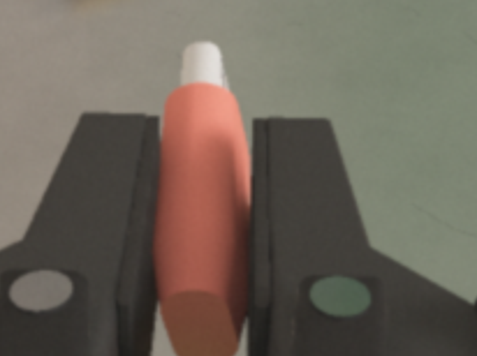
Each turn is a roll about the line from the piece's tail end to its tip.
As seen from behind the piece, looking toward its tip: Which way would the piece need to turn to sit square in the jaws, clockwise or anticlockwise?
Clockwise
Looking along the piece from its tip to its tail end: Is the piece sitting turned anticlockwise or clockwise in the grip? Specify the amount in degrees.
Clockwise, 11.4°
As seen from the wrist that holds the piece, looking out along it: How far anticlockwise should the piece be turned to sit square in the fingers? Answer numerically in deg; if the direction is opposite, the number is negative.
-11.4
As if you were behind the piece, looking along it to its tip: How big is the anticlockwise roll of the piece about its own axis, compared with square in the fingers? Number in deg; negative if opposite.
11.4
